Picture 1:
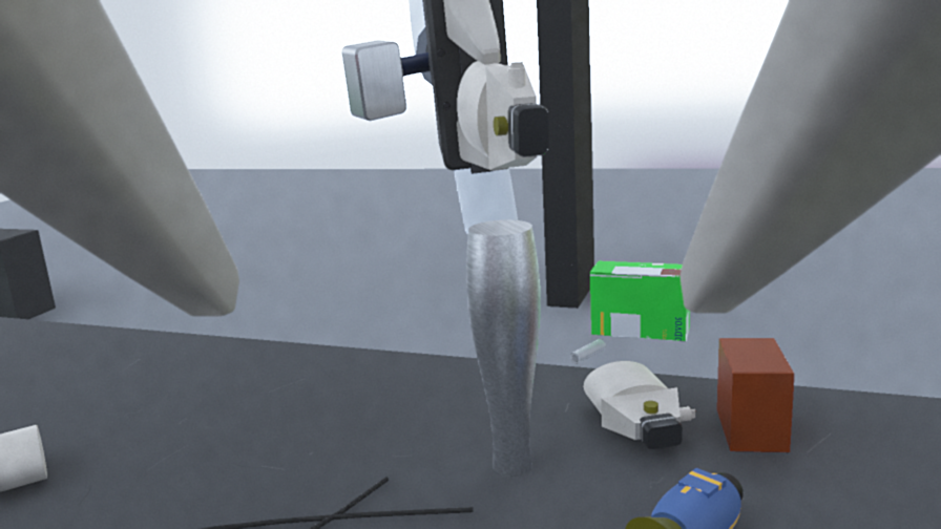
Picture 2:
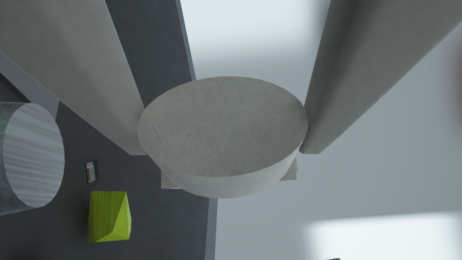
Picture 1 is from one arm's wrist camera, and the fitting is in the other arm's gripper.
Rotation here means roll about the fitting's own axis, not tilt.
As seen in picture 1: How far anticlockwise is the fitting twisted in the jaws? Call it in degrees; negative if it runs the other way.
-3
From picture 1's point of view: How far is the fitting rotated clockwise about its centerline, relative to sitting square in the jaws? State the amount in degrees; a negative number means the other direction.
+3
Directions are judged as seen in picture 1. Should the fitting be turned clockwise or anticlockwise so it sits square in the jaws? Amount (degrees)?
anticlockwise, 3°
